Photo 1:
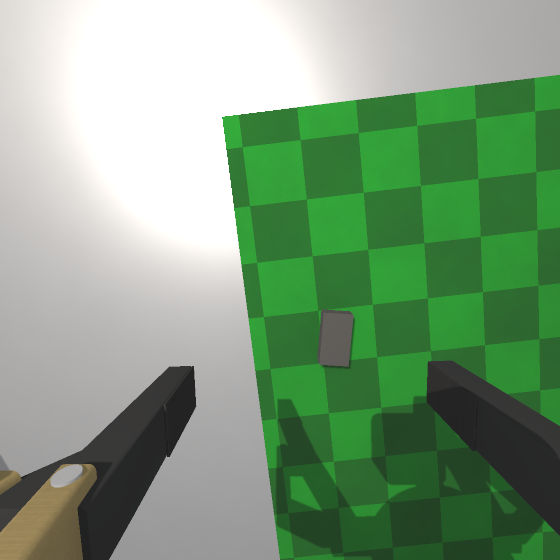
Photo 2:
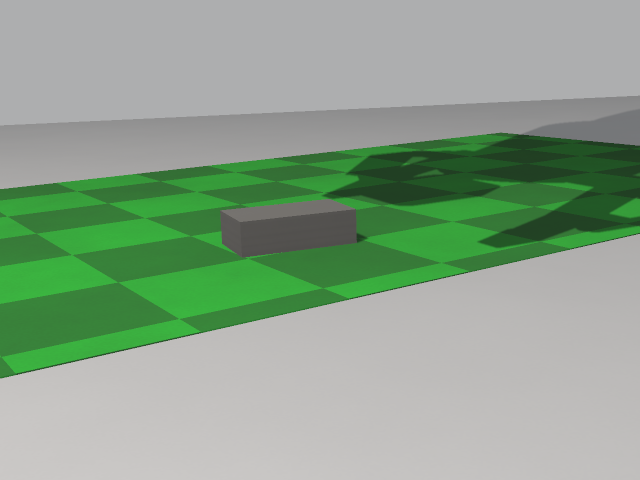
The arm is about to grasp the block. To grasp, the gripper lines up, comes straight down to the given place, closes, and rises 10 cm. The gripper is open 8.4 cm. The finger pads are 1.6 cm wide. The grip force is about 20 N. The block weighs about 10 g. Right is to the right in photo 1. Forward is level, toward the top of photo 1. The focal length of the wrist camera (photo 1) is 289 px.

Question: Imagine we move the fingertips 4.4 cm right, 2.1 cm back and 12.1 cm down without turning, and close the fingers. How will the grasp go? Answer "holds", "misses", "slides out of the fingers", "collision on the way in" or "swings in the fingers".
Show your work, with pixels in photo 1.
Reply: Open fingertips: (297, 338) and (403, 336)
Their height above the table: 0.9 cm
Way in: clear.
The fingers overlap it by 0.3 cm from their tips.
Width at the pads: 2.2 cm
Once gripped, the pads press on it head-on.
Weight: about 10 g
Center of mass: (334, 337), 0.1 cm horizontally from the middle of where it's gripped
The pads can hold that.
Answer: holds
